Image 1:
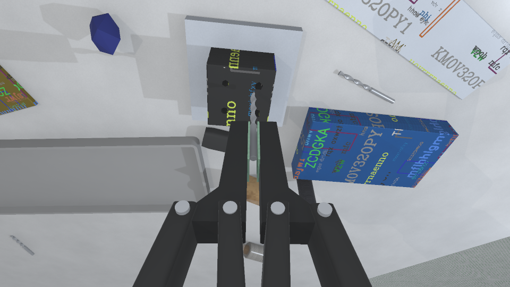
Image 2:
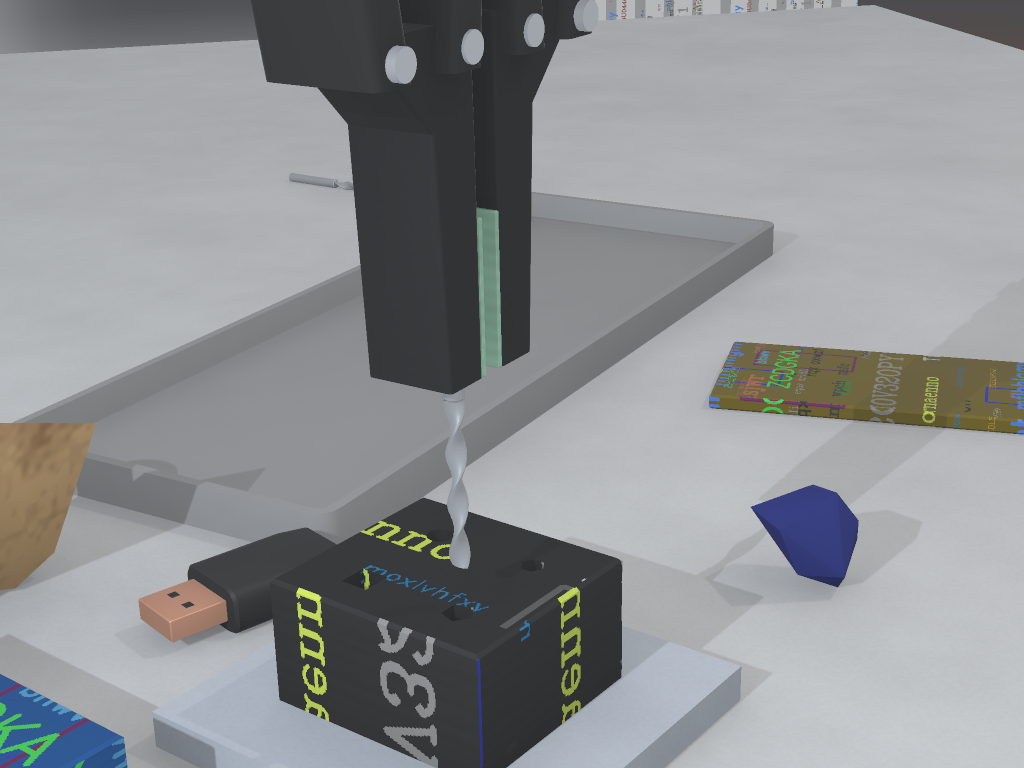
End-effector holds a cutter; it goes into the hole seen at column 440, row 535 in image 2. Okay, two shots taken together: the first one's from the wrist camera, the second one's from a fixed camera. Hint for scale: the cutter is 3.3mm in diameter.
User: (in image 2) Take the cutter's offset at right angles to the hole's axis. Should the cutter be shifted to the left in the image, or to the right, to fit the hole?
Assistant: It should be shifted to the left.
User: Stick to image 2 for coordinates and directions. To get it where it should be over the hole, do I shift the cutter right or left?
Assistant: left
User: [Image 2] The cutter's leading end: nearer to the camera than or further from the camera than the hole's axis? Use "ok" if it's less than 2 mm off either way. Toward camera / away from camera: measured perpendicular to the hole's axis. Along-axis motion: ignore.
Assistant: nearer
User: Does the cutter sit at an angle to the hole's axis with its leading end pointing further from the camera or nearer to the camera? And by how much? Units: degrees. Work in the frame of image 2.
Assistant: 0°
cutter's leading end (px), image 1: [253, 94]
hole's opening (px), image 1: [224, 110]
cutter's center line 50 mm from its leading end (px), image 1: [253, 158]
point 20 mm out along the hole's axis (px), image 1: [221, 131]
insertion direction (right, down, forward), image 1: [0.00, -0.68, 0.73]
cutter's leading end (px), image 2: [460, 565]
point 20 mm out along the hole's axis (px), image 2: [435, 426]
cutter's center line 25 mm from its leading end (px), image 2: [454, 415]
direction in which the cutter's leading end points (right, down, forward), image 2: [0.02, 0.93, 0.36]
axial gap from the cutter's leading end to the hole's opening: 6.6 mm
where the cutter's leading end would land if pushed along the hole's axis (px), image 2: [461, 602]
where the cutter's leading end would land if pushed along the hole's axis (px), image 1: [253, 88]
